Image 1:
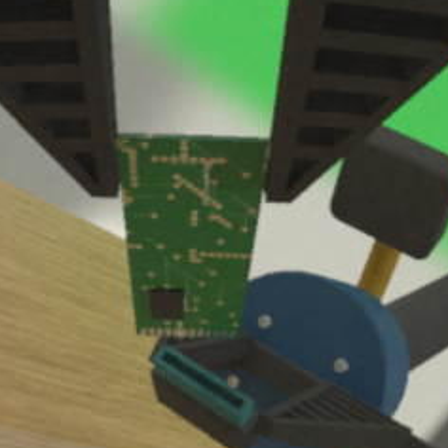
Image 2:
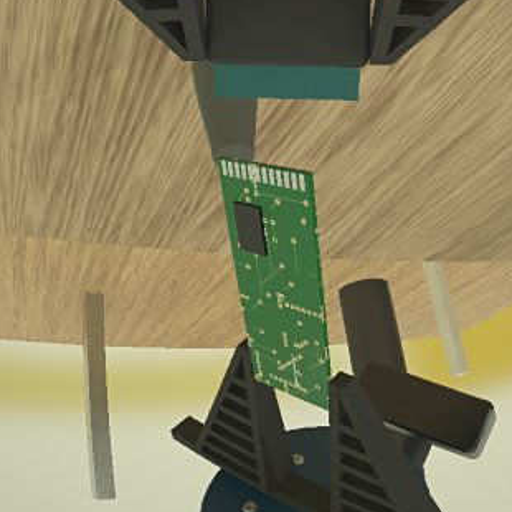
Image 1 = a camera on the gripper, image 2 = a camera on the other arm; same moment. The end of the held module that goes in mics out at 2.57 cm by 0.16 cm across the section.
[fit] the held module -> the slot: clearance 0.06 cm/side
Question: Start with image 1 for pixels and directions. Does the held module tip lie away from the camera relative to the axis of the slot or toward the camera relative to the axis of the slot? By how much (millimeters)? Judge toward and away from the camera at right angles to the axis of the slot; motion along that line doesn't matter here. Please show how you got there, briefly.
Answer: Image 1: tip at (187, 334), slot at (201, 379)
Image 2: tip at (261, 164), slot at (286, 95)
Let g be the gap along the axis, d the offset away from image 1's camera, and s the offset to the right in image 1
s ≈ -2.0 mm
In image 1 it looks 11.7 mm out along the axis: 0.5 g + 0.87 d + 0.01 s = 11.7
In image 2 it looks 14.8 mm out along the axis: 0.98 g + 0.15 d + 0.15 s = 14.8
Solving: g = 14.6 mm, d = 5.1 mm
So: 5.1 mm away
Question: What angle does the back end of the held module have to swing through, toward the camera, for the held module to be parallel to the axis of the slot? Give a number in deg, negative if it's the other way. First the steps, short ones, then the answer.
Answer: If it were straight, the held module would be seen about 34° from end-on
It's seen about 29° from end-on
Its back end leans 34 - 29 = 5° toward the camera, so its tip points away from the camera
So: -5
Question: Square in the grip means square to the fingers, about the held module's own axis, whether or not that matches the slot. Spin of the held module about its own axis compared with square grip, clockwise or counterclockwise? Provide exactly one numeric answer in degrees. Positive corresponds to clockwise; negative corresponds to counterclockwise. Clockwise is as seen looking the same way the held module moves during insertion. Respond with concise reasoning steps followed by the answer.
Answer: Across its tip, its midline runs from (136, 332) to (238, 335)
Square in the fingers, that would run from (136, 332) to (238, 335)
So it's rolled about 0°
So: 0
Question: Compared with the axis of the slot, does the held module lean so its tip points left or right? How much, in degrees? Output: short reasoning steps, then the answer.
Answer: Tip at (187, 334)
50 mm back along its center line: (191, 204)
If it were straight, that would be at (167, 188)
The difference has a component of 21.9 px right
At about 5.3 px/mm, that's 21.9 / 5.3 = 4.1 mm
Its back end leans asin(4.1 / 50) = 5° that way, so its tip points left
So: 5 degrees left
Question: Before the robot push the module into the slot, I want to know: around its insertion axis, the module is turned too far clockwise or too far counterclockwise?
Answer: Too far counterclockwise
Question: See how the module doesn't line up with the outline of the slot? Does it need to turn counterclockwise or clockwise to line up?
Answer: clockwise
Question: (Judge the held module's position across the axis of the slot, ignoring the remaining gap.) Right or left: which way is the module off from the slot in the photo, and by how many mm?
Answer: Left, 2.0 mm
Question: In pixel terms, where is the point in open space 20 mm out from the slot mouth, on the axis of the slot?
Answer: (196, 338)
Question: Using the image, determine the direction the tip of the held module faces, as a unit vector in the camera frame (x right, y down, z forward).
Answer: [-0.05, 0.54, 0.84]
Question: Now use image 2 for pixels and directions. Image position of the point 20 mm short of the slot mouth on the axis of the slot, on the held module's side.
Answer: (284, 183)
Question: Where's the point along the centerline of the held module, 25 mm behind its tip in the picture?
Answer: (274, 264)
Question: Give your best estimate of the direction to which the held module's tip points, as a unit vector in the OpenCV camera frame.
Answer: [-0.09, -0.94, -0.32]
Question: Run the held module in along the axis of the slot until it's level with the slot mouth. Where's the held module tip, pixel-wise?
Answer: (262, 97)
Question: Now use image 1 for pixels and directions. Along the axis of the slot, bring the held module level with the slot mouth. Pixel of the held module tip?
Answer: (191, 364)
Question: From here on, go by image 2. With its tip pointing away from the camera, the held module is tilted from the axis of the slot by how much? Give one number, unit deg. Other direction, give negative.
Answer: 0
